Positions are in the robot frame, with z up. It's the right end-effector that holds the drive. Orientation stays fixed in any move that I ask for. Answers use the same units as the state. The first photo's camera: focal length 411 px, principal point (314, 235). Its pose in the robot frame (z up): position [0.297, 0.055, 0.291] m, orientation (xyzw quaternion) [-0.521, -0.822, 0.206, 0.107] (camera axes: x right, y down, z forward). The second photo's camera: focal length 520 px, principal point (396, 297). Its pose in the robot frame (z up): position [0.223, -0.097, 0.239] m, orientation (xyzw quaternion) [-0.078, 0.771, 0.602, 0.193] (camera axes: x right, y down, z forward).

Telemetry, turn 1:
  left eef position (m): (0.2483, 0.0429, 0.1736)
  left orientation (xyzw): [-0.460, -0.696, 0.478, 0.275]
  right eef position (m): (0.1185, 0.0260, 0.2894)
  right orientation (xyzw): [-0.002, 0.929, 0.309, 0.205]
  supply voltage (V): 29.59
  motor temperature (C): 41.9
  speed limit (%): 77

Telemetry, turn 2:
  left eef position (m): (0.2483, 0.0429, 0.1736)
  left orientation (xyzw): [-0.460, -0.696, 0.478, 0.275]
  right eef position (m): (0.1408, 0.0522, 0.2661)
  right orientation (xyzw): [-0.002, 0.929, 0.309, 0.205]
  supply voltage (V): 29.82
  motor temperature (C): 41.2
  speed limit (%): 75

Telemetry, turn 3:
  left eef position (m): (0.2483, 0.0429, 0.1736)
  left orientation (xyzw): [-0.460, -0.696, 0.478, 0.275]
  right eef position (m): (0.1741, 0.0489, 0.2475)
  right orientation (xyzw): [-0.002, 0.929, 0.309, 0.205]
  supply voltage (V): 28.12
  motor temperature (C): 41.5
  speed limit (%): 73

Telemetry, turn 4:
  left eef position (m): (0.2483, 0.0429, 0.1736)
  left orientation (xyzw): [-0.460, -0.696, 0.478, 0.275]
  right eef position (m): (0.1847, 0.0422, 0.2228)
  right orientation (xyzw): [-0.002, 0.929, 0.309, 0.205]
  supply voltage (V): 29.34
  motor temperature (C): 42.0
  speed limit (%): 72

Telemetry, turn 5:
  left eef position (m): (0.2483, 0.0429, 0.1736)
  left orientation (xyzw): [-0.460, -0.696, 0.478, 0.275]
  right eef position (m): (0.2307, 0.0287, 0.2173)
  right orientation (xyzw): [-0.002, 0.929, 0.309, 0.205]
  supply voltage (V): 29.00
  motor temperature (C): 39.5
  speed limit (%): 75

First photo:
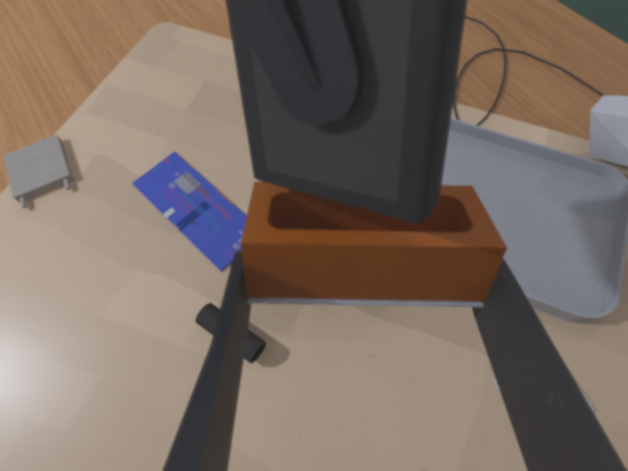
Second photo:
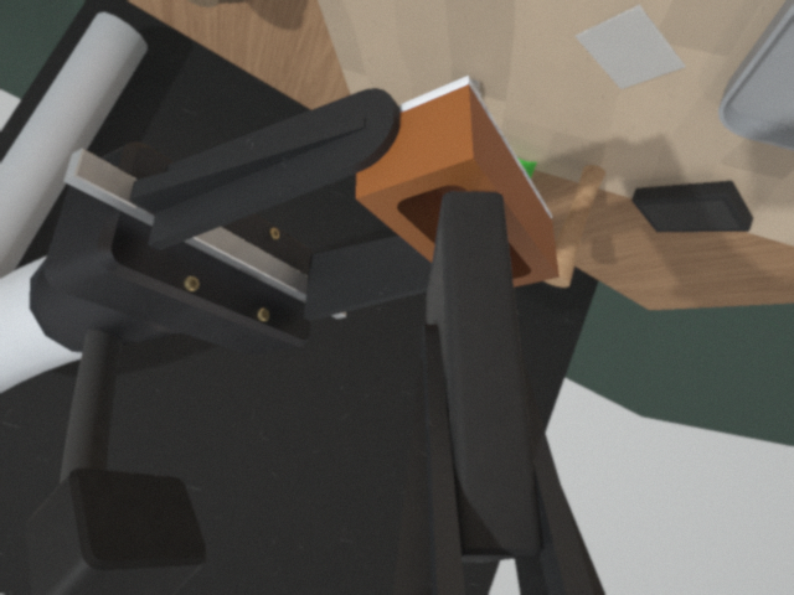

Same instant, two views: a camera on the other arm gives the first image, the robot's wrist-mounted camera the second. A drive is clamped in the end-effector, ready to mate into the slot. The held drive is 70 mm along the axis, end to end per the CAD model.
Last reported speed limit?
75%
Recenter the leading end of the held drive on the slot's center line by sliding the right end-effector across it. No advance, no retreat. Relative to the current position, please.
(-0.0040, 0.0076, -0.0007)
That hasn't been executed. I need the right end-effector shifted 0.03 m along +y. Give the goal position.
(0.2307, 0.0587, 0.2173)
